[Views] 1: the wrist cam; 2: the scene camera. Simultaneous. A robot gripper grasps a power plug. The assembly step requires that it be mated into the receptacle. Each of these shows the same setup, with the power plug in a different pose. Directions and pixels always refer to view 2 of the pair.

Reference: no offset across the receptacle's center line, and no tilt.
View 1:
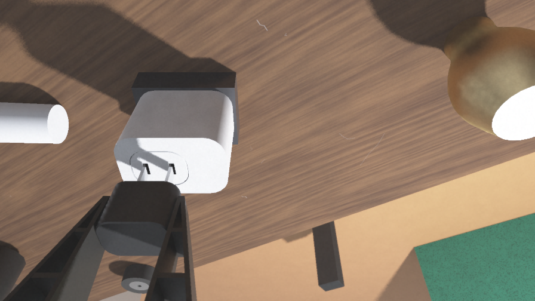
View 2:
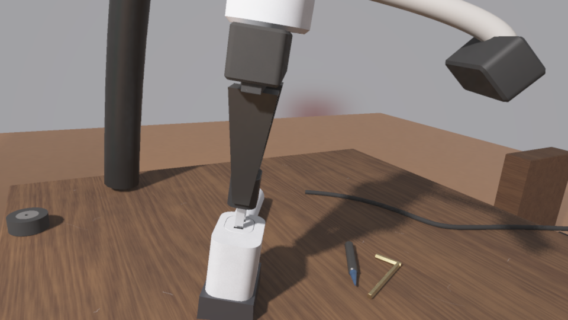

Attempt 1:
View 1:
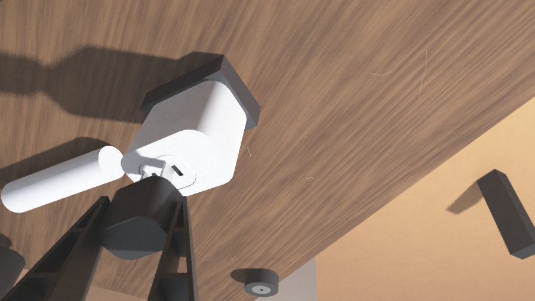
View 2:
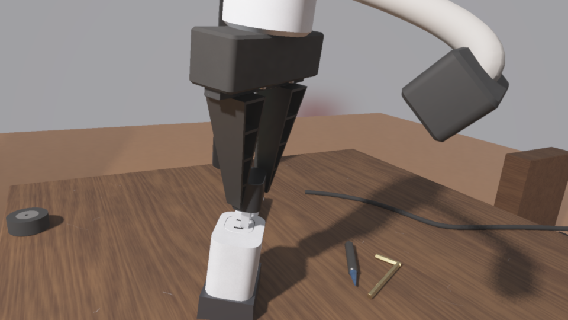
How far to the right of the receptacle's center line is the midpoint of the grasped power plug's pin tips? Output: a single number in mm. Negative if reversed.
4

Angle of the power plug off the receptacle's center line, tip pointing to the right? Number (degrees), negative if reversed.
2

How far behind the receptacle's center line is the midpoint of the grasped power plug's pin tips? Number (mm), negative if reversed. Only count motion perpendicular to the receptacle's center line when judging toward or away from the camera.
1

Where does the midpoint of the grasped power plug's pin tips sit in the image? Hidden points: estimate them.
(245, 222)

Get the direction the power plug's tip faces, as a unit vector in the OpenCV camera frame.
[-0.13, 0.91, 0.39]

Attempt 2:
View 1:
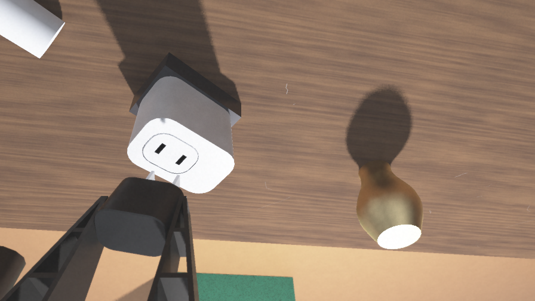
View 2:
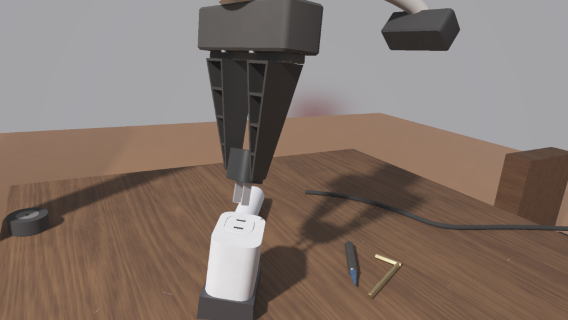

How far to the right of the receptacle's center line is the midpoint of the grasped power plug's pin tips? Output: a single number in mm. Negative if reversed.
-2

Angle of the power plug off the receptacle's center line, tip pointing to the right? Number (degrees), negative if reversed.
-1

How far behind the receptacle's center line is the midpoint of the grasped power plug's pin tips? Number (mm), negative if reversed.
0

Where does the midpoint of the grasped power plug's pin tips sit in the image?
(240, 204)

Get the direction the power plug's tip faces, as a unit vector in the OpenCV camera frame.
[-0.15, 0.99, 0.02]

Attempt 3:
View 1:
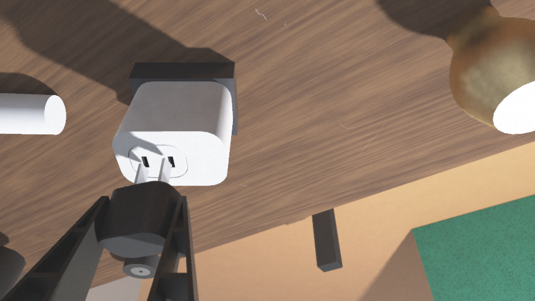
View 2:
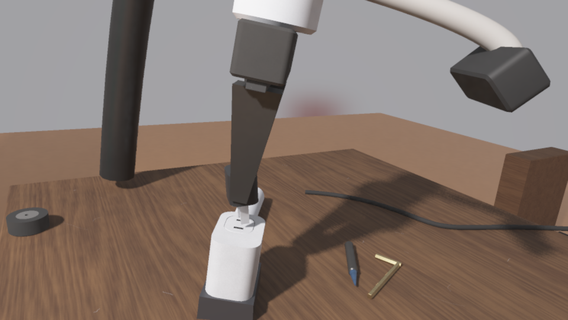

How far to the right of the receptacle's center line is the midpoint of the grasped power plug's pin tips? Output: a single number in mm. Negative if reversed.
2

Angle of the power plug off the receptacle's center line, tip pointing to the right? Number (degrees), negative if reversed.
11

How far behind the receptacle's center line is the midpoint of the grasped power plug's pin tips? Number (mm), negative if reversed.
0

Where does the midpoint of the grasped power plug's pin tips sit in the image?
(243, 220)

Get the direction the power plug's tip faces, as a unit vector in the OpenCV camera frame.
[0.03, 0.95, 0.30]

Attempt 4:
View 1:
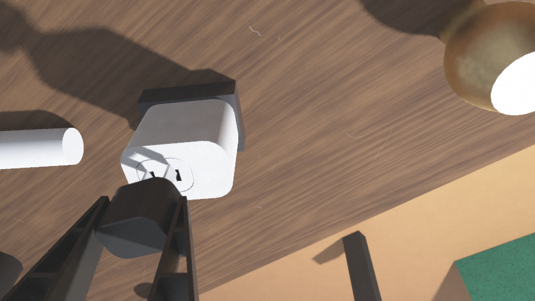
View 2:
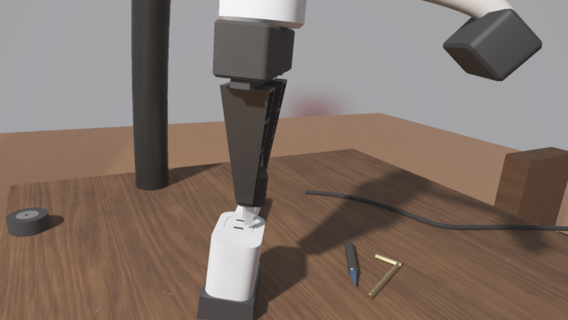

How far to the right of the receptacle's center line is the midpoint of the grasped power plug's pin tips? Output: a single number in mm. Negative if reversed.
5

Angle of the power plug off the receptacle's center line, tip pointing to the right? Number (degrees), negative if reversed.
2

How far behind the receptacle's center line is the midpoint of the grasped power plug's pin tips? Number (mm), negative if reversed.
-1

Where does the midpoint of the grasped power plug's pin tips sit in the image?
(247, 221)

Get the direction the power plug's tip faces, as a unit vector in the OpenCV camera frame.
[-0.11, 0.96, 0.26]

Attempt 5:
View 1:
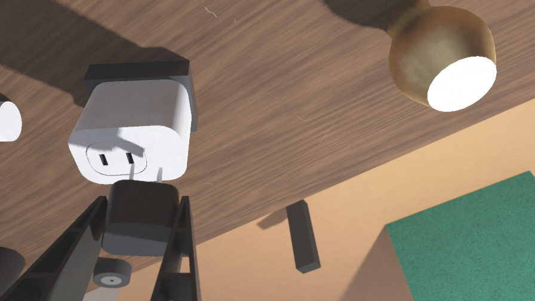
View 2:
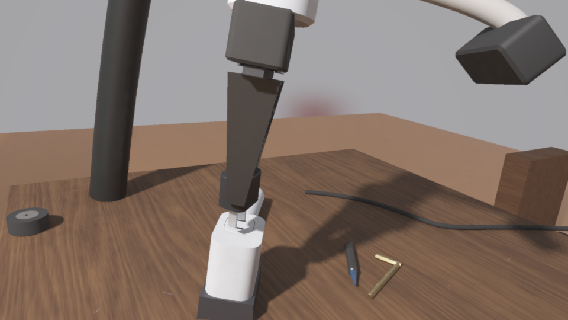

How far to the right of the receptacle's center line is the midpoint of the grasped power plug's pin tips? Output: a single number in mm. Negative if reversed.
-2

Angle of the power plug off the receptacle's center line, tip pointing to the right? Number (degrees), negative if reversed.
2

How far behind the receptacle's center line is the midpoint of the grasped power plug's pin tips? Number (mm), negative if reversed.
-15

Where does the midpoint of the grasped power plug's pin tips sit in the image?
(236, 223)

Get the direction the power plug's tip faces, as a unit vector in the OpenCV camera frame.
[-0.12, 0.91, 0.39]
